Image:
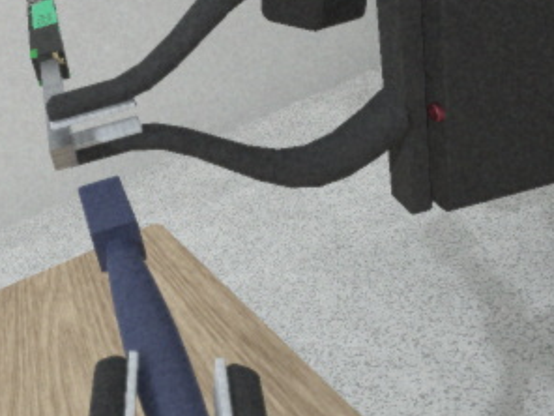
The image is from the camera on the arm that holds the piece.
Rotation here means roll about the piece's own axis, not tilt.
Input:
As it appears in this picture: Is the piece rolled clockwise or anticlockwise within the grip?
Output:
anticlockwise
